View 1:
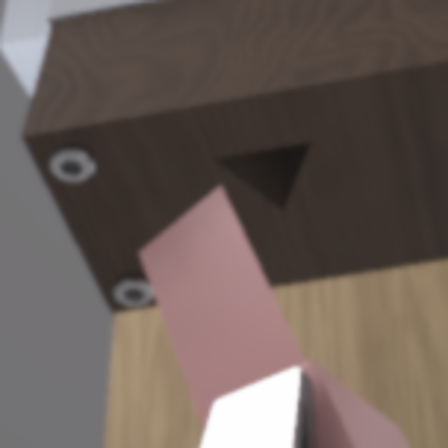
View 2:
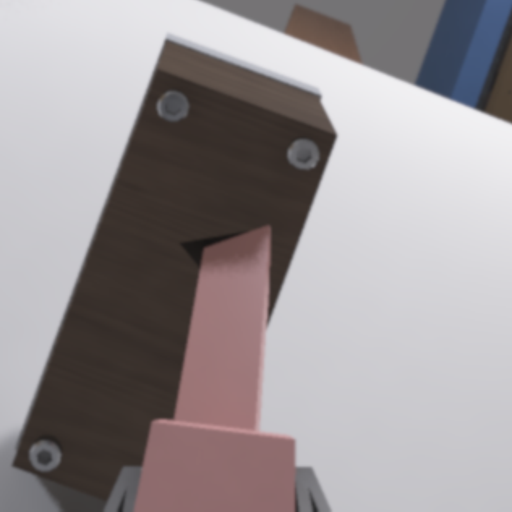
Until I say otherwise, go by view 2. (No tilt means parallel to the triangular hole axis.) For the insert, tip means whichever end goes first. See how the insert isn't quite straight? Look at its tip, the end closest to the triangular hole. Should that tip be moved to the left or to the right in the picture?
Left
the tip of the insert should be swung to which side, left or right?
left
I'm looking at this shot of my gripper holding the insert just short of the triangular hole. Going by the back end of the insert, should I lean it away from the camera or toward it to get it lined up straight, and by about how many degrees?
Toward the camera, 19.9°
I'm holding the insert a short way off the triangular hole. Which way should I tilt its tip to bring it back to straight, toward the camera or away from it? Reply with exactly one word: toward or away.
away
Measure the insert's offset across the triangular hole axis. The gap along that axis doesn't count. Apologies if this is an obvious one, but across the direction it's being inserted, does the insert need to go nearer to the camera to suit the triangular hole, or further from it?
further
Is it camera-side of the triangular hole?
Yes.
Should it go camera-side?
No.
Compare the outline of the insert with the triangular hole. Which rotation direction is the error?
Counterclockwise
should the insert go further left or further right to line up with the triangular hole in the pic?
further left
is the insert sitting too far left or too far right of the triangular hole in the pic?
too far right
